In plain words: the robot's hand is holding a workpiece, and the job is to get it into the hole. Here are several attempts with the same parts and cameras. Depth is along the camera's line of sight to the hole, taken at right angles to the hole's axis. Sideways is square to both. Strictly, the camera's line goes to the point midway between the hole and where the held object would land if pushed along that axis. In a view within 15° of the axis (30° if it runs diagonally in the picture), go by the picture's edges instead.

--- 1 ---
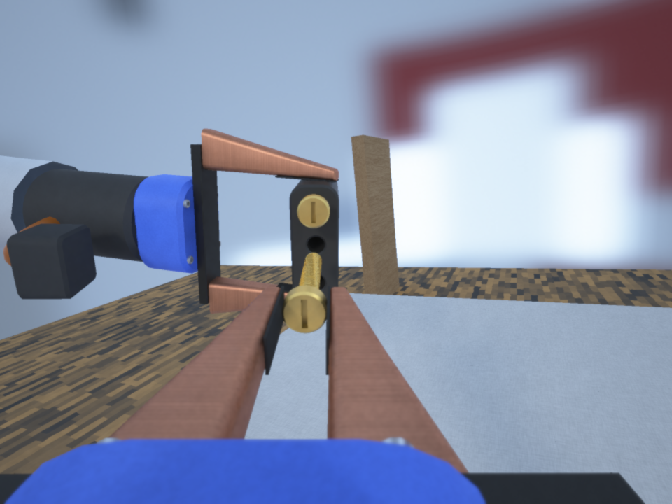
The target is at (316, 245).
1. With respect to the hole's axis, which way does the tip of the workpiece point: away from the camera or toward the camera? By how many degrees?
0°

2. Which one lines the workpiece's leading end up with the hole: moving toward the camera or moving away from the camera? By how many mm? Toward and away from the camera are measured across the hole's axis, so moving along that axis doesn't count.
0.0 mm
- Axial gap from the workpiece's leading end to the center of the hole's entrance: 25.2 mm

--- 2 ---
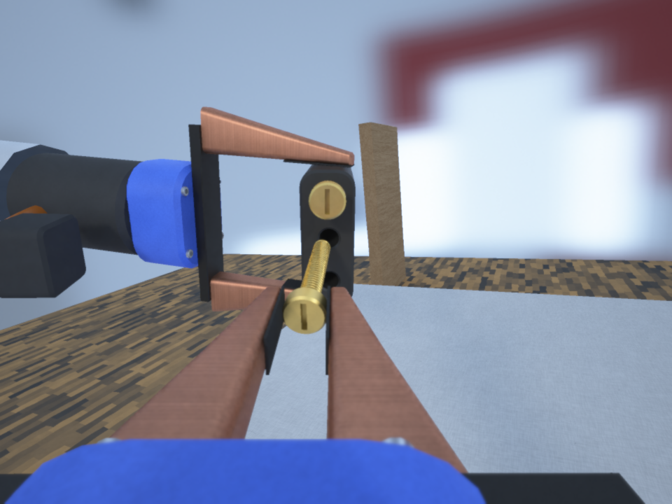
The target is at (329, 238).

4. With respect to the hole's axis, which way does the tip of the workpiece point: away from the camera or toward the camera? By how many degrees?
7° toward

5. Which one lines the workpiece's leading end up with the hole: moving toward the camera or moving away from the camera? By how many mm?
2.7 mm toward
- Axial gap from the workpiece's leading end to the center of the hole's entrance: 5.7 mm

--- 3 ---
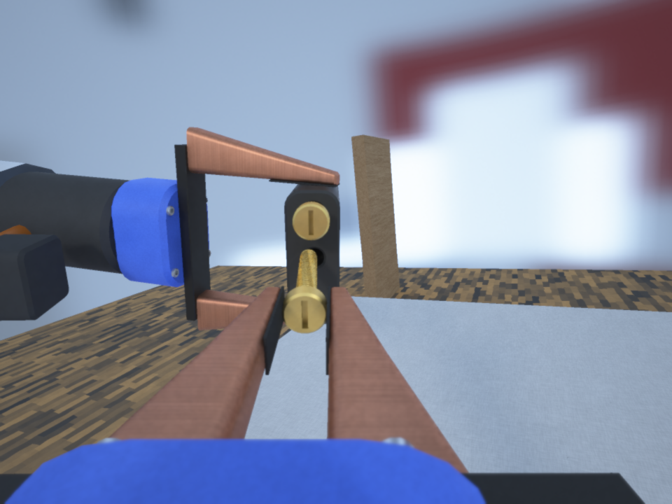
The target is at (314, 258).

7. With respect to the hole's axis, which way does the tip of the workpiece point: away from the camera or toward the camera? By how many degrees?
1° toward

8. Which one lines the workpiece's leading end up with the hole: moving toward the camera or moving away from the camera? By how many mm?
1.0 mm away
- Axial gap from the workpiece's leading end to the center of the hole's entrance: 2.8 mm

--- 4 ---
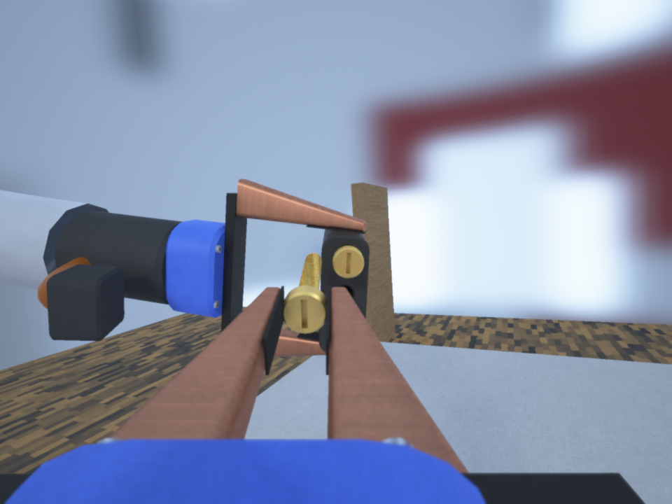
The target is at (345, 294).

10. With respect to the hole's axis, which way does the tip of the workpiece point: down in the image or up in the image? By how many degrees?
7° up

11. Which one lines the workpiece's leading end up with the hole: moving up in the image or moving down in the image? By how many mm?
24.2 mm down
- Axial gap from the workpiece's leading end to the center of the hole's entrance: 23.8 mm

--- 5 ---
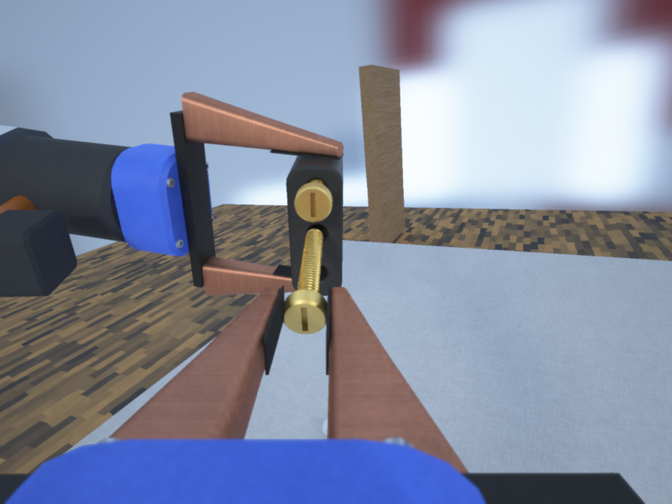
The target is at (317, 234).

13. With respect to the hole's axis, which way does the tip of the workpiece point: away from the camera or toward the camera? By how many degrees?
5° toward

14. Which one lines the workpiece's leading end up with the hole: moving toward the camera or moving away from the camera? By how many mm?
2.0 mm away
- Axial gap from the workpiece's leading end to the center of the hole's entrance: 6.8 mm

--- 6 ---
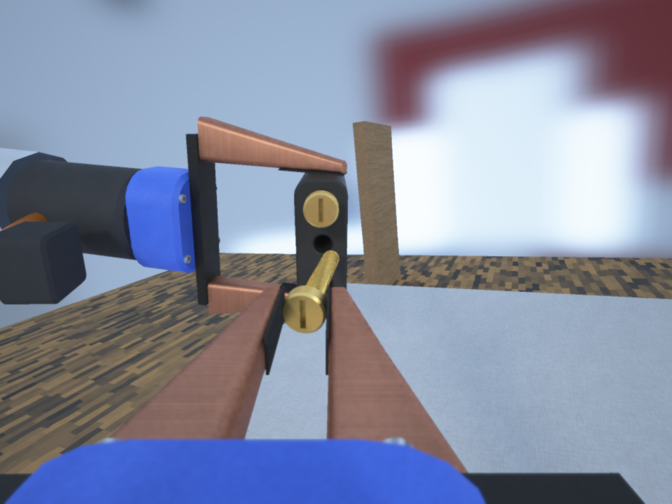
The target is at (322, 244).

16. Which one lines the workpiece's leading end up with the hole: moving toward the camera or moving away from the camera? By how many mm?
2.5 mm toward
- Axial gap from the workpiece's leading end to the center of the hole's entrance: 11.4 mm

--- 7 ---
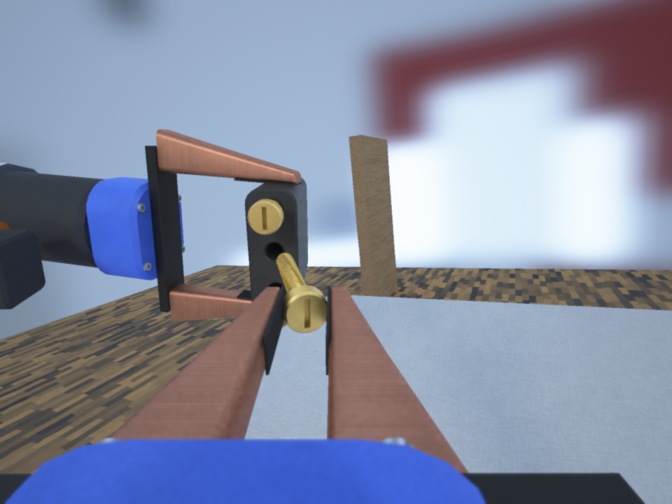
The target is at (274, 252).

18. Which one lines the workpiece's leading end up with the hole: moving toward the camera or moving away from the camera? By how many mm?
4.3 mm away
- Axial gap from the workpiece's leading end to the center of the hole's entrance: 16.8 mm

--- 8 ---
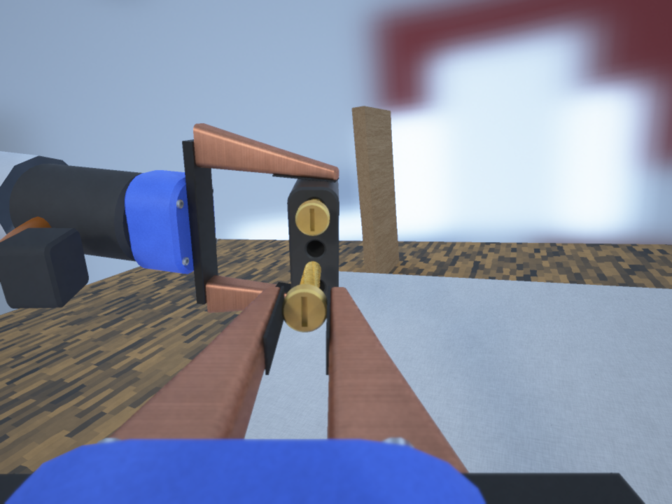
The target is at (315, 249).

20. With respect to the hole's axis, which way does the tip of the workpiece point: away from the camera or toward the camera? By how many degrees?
9° away

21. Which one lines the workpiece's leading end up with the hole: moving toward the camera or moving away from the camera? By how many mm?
3.1 mm toward
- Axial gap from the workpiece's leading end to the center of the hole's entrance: 17.9 mm
